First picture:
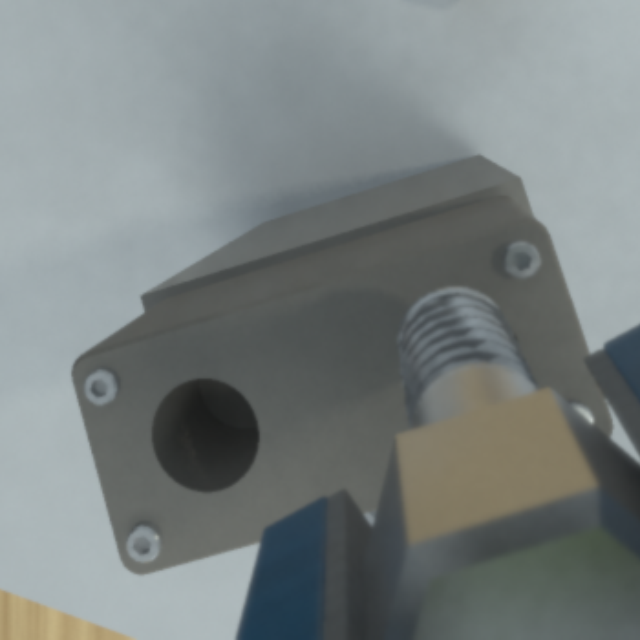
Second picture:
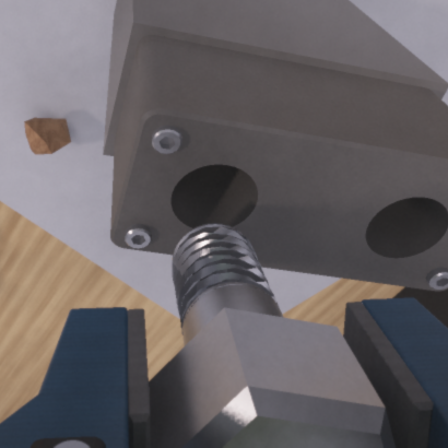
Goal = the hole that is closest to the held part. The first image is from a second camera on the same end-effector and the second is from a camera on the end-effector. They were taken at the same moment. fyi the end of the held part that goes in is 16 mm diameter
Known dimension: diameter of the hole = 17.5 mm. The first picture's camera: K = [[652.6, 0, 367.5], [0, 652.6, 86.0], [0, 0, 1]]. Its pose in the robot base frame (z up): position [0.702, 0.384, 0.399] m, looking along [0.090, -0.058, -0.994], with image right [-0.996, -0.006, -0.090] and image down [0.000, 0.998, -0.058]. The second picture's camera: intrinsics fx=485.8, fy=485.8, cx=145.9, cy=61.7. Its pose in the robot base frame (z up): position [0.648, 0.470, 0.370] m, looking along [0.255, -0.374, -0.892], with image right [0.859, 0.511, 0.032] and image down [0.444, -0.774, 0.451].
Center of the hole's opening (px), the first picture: [463, 359]
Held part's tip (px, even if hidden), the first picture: [452, 336]
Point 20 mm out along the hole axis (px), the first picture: [472, 417]
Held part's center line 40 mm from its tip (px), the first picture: [537, 618]
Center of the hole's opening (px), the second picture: [214, 199]
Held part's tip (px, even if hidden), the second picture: [212, 259]
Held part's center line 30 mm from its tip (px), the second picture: [253, 396]
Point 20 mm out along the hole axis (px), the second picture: [233, 285]
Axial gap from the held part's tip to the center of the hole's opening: 9 mm
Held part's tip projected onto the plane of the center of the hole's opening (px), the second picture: [205, 223]
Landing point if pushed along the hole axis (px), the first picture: [450, 317]
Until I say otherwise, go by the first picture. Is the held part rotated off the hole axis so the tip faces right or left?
Left
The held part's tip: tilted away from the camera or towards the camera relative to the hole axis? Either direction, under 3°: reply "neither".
Towards
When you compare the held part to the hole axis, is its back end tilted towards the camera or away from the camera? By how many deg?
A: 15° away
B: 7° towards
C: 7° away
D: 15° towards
A
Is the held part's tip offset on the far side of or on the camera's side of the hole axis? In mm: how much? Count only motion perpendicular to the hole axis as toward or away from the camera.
Camera's side, 6 mm
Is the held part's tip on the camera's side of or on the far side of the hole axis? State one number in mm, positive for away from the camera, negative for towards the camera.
-6
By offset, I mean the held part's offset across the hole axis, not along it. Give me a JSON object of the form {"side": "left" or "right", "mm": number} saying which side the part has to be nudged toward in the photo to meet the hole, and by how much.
{"side": "right", "mm": 1}
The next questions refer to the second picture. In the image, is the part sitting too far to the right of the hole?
No
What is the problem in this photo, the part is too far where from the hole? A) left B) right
A
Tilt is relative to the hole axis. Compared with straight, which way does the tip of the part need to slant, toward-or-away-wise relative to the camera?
Toward the camera
